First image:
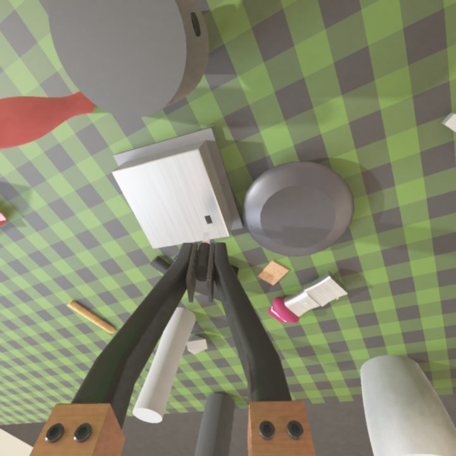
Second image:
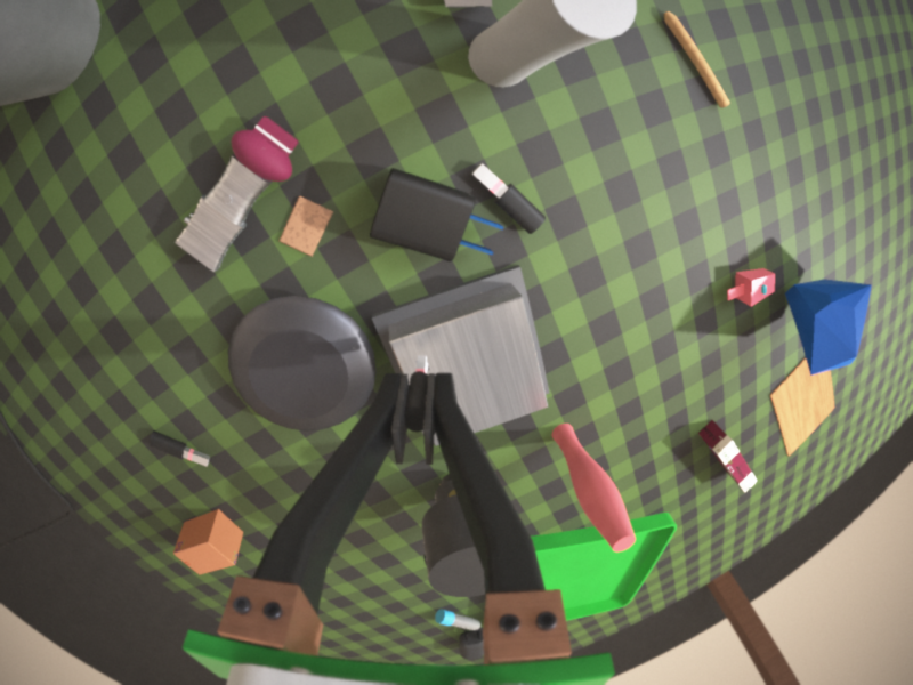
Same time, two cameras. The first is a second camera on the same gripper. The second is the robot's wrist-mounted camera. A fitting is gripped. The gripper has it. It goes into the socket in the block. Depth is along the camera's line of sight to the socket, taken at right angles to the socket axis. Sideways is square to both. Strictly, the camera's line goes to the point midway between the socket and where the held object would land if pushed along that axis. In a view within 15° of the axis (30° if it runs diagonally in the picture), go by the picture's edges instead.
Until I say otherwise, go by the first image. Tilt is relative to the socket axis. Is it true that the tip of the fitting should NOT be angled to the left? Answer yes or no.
yes

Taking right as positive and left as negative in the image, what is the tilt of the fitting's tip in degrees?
-7.2°

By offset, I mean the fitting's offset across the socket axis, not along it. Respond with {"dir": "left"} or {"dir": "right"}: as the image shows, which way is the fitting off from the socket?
{"dir": "right"}

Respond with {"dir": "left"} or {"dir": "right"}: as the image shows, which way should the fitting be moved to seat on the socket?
{"dir": "left"}

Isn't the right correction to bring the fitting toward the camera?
Yes

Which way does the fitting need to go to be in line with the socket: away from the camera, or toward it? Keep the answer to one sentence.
It needs to go toward the camera.

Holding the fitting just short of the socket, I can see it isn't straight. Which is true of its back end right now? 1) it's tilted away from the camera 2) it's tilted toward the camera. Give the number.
2

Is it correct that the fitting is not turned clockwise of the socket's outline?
No

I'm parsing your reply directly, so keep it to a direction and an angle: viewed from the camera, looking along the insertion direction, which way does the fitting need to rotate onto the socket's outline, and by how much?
counterclockwise 16.0°

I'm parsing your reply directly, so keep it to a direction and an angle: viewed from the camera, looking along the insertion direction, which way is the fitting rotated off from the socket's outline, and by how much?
clockwise 16.0°
